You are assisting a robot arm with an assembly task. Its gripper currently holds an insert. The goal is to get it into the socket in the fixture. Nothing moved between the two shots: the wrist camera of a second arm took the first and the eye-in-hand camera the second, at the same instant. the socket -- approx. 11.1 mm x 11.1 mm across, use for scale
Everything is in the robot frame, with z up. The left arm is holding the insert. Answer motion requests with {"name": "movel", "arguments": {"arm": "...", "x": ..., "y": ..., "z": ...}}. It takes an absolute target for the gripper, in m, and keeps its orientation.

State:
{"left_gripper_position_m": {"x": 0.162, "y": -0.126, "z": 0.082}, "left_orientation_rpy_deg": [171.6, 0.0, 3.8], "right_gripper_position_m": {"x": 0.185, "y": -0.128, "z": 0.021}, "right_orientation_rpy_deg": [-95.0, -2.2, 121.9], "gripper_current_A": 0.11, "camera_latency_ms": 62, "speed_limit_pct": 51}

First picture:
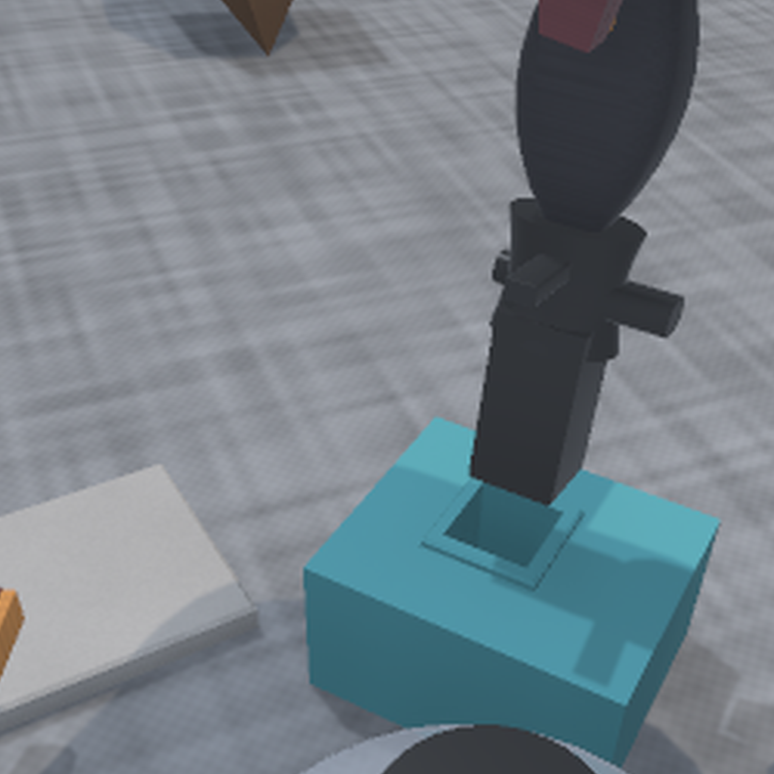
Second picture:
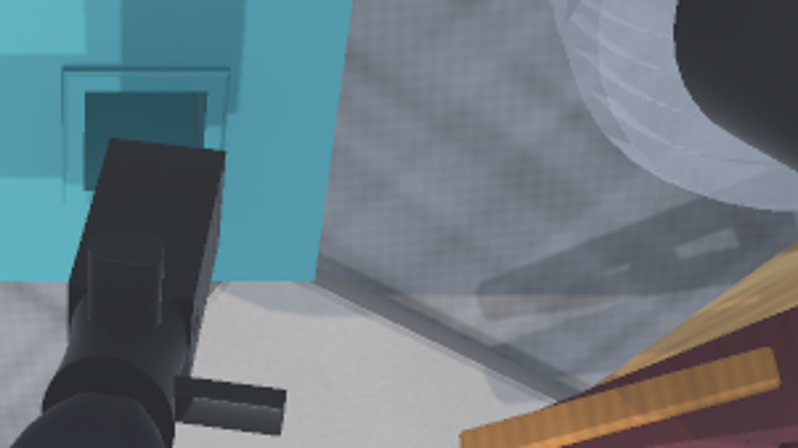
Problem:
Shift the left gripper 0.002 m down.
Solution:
{"name": "movel", "arguments": {"arm": "left", "x": 0.162, "y": -0.126, "z": 0.080}}

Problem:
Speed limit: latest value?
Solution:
51%

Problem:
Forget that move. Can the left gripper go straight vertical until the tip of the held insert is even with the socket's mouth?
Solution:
{"name": "movel", "arguments": {"arm": "left", "x": 0.162, "y": -0.126, "z": 0.072}}
